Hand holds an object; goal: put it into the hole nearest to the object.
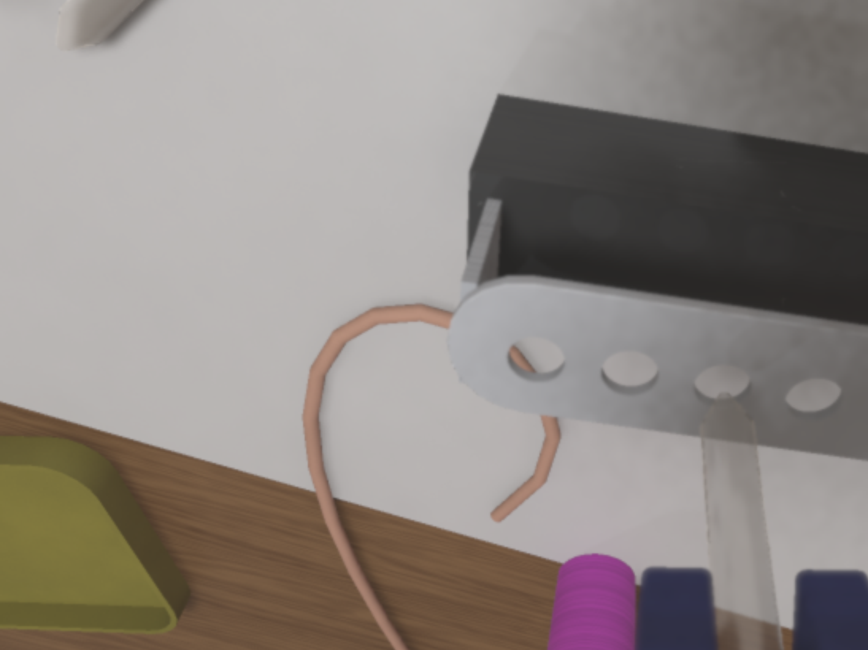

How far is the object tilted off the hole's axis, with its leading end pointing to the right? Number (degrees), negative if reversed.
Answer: -1
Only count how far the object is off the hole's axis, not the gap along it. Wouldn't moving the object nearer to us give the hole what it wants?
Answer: No
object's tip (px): [724, 396]
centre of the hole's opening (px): [722, 387]
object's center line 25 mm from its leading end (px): [733, 495]
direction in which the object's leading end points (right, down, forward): [0.04, -0.69, 0.72]
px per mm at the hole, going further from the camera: 3.9
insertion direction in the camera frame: [0.06, -0.70, 0.72]
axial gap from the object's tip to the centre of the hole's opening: 7 mm
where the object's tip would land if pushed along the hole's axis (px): [722, 373]
